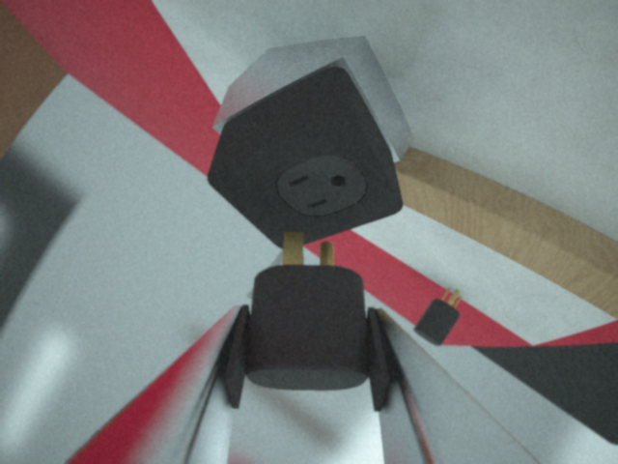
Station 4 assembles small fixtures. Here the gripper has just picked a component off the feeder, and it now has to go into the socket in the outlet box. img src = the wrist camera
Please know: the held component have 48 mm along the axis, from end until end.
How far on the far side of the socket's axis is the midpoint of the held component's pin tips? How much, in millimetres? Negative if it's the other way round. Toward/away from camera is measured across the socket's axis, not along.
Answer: 15.7
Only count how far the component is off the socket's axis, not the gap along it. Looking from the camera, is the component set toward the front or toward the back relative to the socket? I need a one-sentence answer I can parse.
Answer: It is set toward the back.
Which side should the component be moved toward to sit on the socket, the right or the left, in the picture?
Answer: right
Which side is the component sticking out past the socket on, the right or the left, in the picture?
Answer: left
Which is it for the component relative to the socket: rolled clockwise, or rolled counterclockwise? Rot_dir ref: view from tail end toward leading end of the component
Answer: Clockwise
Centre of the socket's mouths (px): x=321, y=188
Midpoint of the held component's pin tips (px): x=309, y=244
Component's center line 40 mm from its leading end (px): x=307, y=356
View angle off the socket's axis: 44.8 degrees
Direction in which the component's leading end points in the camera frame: [0.01, -0.79, 0.61]
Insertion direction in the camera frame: [0.01, -0.79, 0.62]
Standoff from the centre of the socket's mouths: 11.5 mm
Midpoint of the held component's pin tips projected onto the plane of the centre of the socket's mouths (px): x=309, y=218
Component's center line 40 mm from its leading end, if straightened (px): x=307, y=356
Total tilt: 0.1 degrees
